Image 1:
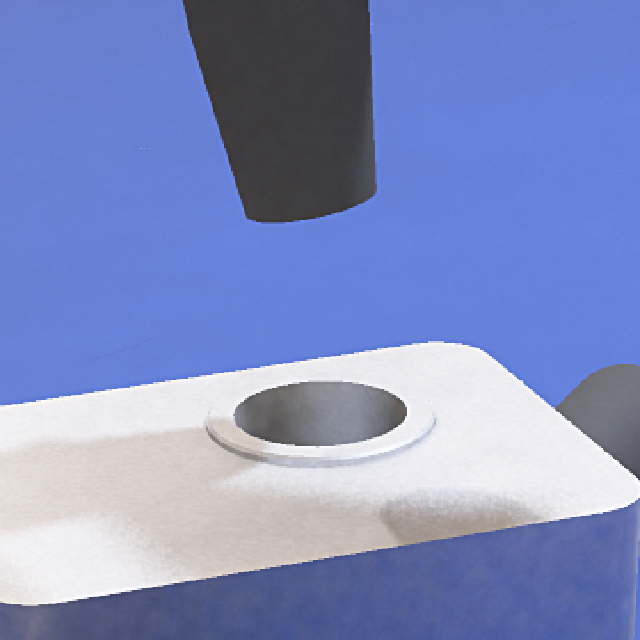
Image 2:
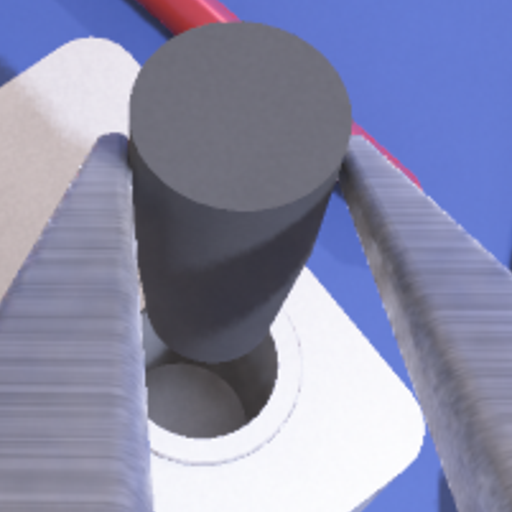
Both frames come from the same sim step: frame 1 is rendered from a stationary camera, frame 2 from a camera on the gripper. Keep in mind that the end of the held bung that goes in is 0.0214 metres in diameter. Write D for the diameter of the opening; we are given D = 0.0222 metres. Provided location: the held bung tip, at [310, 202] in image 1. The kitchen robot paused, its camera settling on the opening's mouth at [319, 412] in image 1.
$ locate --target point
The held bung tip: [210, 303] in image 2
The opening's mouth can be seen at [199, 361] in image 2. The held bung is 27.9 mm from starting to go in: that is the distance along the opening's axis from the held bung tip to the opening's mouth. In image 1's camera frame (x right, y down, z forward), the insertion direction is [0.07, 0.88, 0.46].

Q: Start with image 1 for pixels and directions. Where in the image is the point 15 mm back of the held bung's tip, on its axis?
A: [289, 80]
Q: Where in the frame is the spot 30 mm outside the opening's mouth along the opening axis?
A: [316, 184]
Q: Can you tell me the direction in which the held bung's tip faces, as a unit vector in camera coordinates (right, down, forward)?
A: [0.22, 0.89, 0.40]
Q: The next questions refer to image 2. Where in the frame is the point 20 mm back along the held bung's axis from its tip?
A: [221, 229]
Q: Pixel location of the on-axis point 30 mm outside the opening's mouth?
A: [216, 302]
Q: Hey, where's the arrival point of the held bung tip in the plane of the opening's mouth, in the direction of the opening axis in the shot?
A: [195, 357]
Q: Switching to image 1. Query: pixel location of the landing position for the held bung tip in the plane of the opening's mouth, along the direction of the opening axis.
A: [314, 414]
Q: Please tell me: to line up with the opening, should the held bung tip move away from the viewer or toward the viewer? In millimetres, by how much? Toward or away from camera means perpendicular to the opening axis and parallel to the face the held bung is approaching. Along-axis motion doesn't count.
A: 0 mm
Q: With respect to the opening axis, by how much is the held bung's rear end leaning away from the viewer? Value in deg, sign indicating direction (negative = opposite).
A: 3
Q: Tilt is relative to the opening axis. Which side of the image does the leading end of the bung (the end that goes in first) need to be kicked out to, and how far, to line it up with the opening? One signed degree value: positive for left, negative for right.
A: 9°
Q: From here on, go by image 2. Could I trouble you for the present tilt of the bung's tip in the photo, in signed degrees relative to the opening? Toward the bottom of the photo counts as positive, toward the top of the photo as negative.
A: +9°
